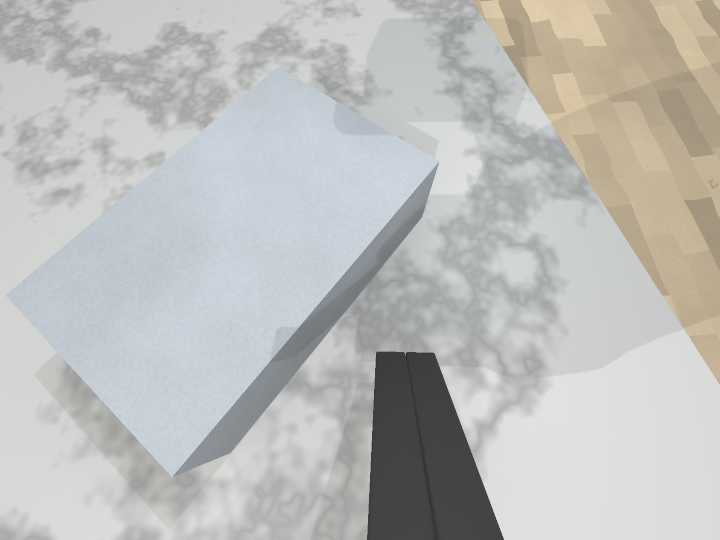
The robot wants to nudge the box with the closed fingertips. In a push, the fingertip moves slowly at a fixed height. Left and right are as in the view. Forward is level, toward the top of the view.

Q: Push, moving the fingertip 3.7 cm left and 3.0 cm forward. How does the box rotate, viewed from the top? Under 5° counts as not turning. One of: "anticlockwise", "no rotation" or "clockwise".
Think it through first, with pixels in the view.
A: The push goes from [404, 370] to [274, 267].
In the view, it goes mostly left.
The center of mass is at [255, 248]. Projected to the push's height, it's at [261, 255].
The push's line passes through the center of mass.
Pushing left, through the center of mass, slides it with almost no turn.
Answer: no rotation
